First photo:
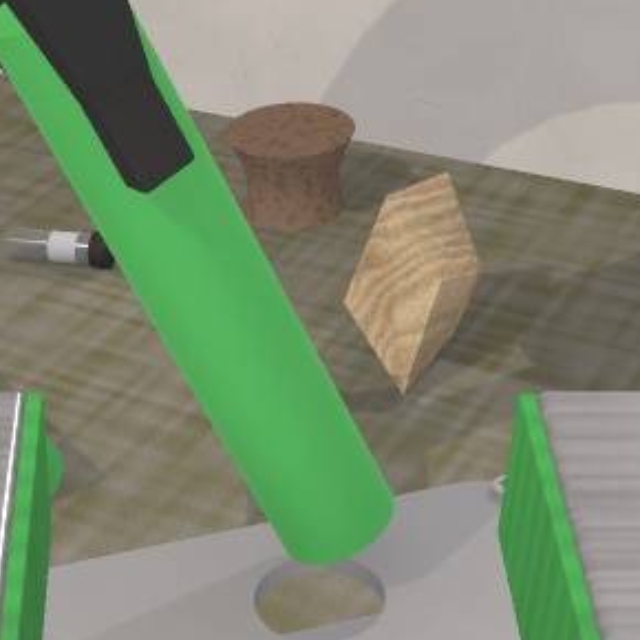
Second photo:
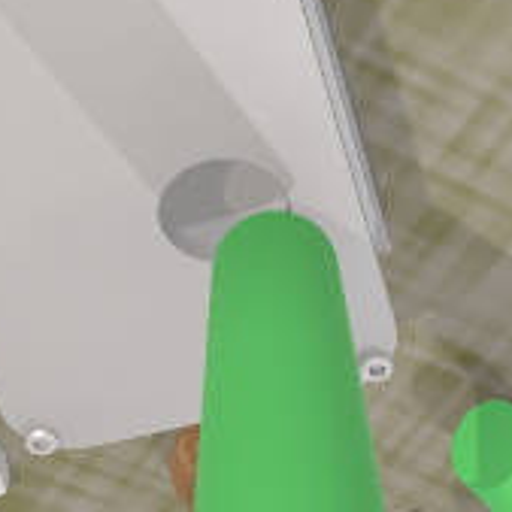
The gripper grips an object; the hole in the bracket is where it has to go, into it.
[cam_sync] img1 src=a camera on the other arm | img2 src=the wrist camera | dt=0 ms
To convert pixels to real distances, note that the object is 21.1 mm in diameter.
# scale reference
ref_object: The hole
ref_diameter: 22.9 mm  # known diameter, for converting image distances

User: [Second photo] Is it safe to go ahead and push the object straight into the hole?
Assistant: No. Swing the object's rear end 21 degrees further from the camera, pivoting on its tip. Move the object 8 mm to the left and 4 mm nearer to the camera. Then push it straight in.
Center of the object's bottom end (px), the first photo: (338, 519)
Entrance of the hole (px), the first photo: (319, 597)
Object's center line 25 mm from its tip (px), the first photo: (278, 414)
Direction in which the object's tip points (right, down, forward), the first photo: [0.44, 0.79, 0.43]
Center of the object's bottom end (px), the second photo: (275, 274)
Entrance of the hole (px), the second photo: (224, 212)
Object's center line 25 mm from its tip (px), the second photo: (280, 353)
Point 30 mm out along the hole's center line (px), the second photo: (226, 361)
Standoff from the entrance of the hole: 10 mm
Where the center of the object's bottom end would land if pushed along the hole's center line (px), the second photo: (272, 228)
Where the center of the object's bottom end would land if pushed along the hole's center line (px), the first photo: (340, 565)
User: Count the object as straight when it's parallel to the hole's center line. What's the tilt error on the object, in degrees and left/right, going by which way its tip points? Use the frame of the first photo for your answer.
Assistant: 21° right
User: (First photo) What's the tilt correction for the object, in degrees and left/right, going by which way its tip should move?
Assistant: 21° left
